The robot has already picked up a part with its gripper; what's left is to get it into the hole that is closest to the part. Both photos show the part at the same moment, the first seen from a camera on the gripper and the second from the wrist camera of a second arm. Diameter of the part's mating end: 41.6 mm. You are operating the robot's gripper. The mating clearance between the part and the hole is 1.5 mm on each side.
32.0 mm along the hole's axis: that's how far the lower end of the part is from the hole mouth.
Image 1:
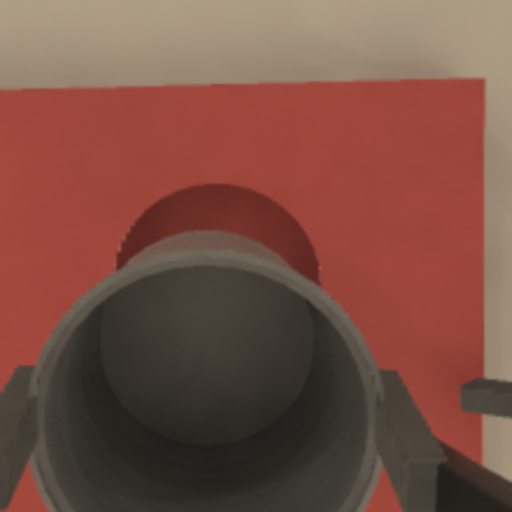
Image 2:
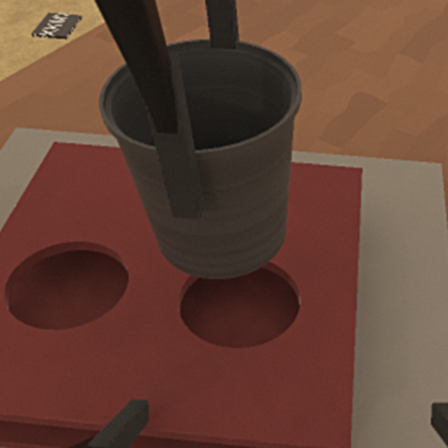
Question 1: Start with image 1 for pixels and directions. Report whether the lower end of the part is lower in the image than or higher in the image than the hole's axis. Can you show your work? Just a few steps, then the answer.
Leading end at (206, 341), hole at (216, 288)
Gap along the axis ≈ 32.0 mm
Pushed straight in, it lands at (213, 309)
Its miss has a component of 20.9 px toward the bottom of the picture
Scale that way ≈ 4.65 px/mm
Offset = 20.9 / 4.65 = 4.5 mm
So: lower
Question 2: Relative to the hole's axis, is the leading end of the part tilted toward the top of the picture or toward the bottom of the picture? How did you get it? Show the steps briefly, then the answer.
Leading end at (206, 341)
30 mm back along its center line: (206, 388)
If it were straight, that would be at (199, 381)
The difference has a component of 7.9 px toward the bottom of the picture
At about 6.15 px/mm, that's 7.9 / 6.15 = 1.3 mm
Its back end leans asin(1.3 / 30) = 2° that way, so its leading end points toward the top of the picture
So: up
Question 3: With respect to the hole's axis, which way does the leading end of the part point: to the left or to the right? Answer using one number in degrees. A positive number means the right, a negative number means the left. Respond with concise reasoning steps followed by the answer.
Leading end at (206, 341)
30 mm back along its center line: (206, 388)
If it were straight, that would be at (199, 381)
The difference has a component of 7.4 px to the right
At about 6.28 px/mm, that's 7.4 / 6.28 = 1.2 mm
Its back end leans asin(1.2 / 30) = 2° that way, so its leading end points to the left
So: -2
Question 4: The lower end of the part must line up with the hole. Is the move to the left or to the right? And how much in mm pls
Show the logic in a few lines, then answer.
Leading end at (206, 341), hole at (216, 288)
Gap along the axis ≈ 32.0 mm
Pushed straight in, it lands at (213, 309)
Its miss has a component of 3.1 px to the left
Scale that way ≈ 4.72 px/mm
Offset = 3.1 / 4.72 = 0.7 mm
So: right, 0.7 mm
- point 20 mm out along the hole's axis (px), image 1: (212, 305)
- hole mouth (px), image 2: (239, 299)
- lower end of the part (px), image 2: (222, 230)
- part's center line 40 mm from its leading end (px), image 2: (205, 122)
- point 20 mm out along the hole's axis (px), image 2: (237, 260)
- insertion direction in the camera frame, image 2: [-0.03, 0.62, 0.78]
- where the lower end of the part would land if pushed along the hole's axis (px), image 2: (227, 296)
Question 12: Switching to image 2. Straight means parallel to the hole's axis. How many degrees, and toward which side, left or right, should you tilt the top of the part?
3 degrees, right
